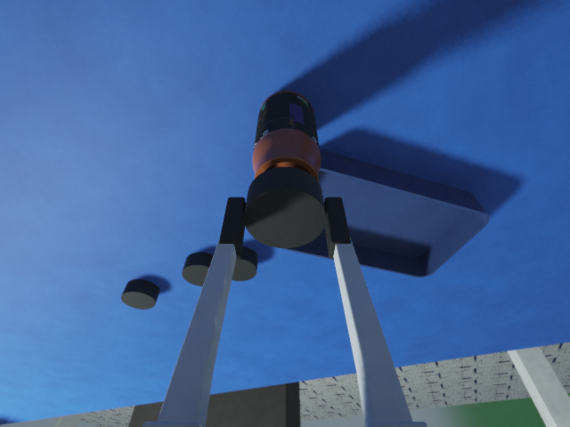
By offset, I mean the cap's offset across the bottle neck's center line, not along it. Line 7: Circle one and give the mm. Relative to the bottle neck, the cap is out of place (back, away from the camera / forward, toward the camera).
Back, away from the camera, 2.3 mm
